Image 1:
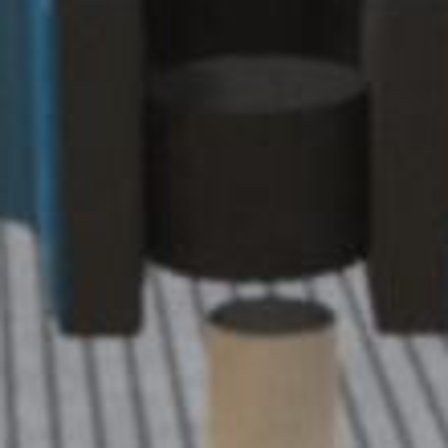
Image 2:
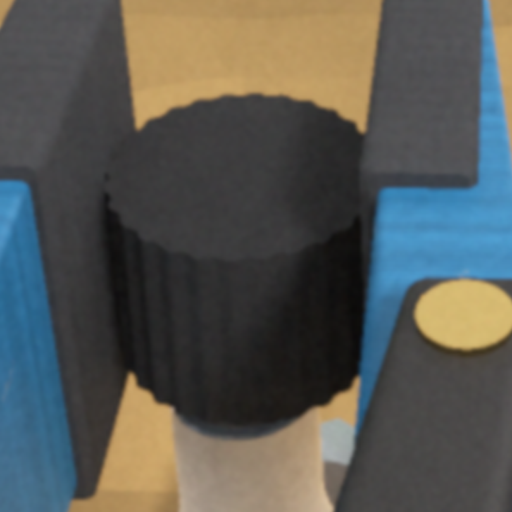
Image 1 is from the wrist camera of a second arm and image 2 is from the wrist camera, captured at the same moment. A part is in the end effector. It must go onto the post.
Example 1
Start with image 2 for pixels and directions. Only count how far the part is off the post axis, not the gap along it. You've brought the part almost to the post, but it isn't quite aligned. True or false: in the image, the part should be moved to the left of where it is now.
True

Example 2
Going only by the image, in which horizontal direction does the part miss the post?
Rightward

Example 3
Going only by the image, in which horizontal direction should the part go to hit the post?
Leftward
